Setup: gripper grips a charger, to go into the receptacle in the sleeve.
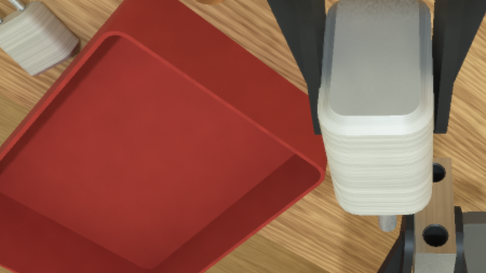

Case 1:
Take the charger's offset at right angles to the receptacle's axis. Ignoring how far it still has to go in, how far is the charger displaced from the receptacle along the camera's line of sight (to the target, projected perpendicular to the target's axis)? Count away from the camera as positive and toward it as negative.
-2 mm
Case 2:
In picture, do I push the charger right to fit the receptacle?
Yes
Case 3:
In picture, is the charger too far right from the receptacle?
No
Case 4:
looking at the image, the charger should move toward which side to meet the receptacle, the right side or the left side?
the right side
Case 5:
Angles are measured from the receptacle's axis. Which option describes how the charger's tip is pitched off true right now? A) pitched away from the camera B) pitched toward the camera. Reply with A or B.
A
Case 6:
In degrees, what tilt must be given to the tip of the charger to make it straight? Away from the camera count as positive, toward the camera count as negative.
-5.9°
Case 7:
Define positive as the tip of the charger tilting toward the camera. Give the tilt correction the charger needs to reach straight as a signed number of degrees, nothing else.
5.9
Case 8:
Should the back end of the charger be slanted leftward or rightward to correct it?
It should be slanted rightward.
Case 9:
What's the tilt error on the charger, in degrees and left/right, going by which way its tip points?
2.2° right
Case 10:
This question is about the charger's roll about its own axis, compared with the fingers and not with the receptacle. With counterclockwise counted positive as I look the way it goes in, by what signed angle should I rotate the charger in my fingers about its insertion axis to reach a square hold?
1.6°
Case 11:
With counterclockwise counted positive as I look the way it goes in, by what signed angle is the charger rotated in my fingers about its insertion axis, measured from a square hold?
-1.6°
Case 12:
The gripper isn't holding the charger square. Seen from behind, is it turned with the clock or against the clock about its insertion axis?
It's turned with the clock.
